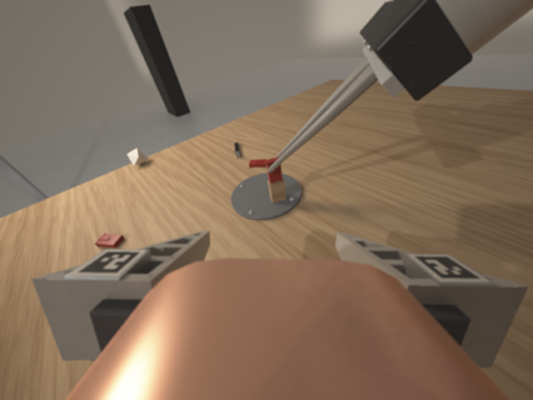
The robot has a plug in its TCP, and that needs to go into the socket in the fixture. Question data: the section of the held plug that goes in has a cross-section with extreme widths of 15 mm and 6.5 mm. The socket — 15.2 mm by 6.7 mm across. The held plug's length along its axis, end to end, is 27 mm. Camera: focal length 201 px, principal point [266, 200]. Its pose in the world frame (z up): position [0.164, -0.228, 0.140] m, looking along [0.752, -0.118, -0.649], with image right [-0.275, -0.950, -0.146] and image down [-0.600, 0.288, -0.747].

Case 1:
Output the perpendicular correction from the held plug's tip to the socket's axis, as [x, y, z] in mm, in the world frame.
[-0.1, 0.0, 0.0]
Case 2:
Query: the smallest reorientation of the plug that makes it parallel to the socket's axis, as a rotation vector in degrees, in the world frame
[0, 0, 0]
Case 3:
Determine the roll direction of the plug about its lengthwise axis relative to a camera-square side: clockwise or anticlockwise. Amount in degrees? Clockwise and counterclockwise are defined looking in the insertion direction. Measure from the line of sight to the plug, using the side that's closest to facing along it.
Can't tell exactly from this view: somewhere between 15° clockwise and 17° anticlockwise. I'd look again from closer, or from another side.
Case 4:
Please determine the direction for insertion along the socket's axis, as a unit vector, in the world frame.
[0.00, 0.00, -1.00]
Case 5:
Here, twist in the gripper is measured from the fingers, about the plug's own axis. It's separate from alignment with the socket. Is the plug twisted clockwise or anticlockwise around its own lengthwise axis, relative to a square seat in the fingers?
Anticlockwise
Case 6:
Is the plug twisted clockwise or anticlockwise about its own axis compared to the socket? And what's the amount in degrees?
Hard to tell from this view: somewhere between 12° clockwise and 20° anticlockwise. I'd look again from closer, or from another side.
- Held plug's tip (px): [275, 180]
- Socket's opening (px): [275, 180]
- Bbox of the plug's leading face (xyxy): [268, 177, 282, 183]
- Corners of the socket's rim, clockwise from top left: [268, 180], [281, 177], [282, 180], [270, 183]
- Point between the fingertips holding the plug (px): [270, 167]
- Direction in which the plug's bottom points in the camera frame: [0.15, 0.75, 0.65]
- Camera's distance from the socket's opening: 23.7 cm
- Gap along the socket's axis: 0 mm
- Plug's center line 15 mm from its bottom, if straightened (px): [274, 169]
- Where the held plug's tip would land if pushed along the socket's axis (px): [275, 180]
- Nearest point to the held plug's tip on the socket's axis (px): [275, 180]
